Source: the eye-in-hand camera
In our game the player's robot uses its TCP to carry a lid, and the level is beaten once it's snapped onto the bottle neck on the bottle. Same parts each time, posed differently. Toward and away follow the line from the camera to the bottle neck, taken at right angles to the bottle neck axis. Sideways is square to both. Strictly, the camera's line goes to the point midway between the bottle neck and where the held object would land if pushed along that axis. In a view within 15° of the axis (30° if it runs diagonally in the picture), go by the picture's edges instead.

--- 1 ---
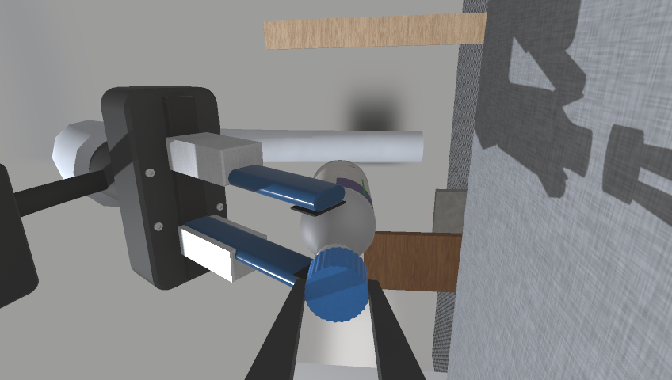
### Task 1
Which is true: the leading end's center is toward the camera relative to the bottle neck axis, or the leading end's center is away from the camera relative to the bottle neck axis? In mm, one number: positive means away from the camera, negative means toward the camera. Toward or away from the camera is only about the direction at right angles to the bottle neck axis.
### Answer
-2.2
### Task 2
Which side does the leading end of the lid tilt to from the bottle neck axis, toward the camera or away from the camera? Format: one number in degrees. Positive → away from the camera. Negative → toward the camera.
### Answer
1
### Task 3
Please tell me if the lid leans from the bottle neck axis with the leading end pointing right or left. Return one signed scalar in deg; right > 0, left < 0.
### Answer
1
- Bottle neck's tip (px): (335, 263)

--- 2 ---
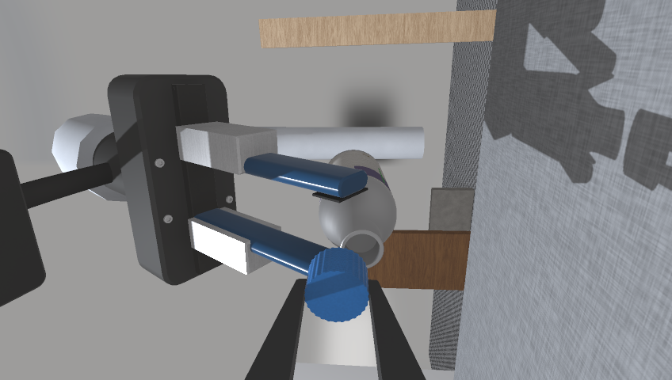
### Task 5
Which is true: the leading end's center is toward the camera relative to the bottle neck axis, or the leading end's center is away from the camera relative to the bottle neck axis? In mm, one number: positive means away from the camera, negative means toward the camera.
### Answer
4.1
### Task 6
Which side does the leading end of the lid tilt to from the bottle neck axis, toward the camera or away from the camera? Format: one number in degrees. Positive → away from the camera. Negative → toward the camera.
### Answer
-5
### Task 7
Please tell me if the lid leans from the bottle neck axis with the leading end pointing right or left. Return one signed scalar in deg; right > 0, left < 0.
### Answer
2
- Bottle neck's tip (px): (362, 250)

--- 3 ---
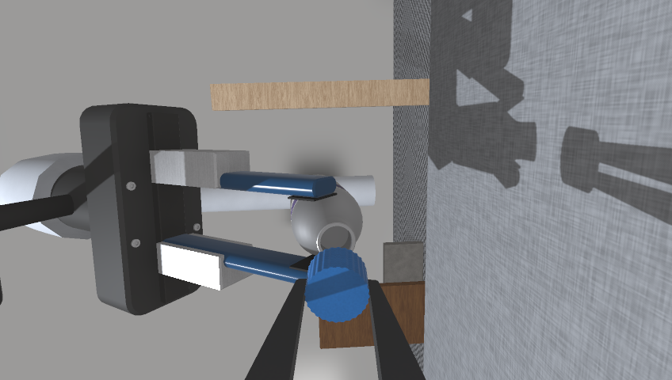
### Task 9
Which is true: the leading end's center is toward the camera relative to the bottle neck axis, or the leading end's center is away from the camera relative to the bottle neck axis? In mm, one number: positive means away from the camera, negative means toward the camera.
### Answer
4.1
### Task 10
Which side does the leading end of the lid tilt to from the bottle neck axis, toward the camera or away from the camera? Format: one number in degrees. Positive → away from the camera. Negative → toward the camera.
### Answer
-6
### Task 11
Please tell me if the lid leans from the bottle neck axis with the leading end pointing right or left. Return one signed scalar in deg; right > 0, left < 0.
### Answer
11
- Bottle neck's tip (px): (336, 241)

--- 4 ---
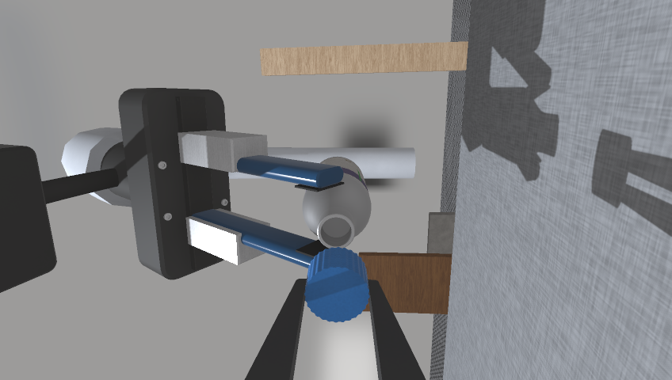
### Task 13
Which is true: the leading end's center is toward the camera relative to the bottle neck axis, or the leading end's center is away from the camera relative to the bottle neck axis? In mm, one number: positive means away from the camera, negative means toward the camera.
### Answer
4.9
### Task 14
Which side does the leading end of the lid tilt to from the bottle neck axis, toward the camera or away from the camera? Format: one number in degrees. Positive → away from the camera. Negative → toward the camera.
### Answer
-4
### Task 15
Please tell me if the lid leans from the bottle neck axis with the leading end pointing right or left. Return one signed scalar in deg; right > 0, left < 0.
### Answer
0
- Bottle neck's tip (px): (336, 232)

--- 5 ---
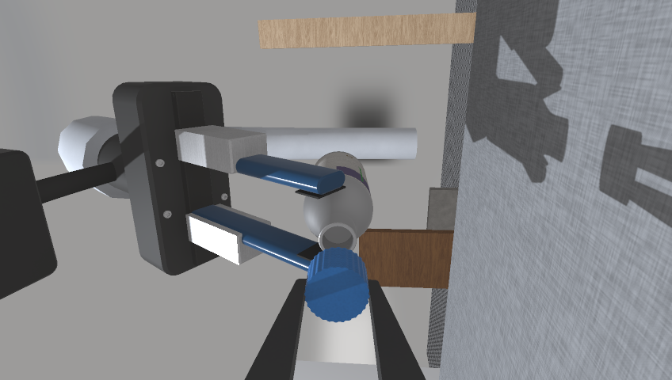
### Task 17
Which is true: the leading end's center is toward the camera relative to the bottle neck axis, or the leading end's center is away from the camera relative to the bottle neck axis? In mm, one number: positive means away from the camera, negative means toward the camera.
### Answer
0.0
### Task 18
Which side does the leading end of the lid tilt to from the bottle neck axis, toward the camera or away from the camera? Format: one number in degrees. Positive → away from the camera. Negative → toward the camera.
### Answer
0
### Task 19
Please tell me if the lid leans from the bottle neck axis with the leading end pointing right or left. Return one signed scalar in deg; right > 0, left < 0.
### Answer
0
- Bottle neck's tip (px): (337, 240)
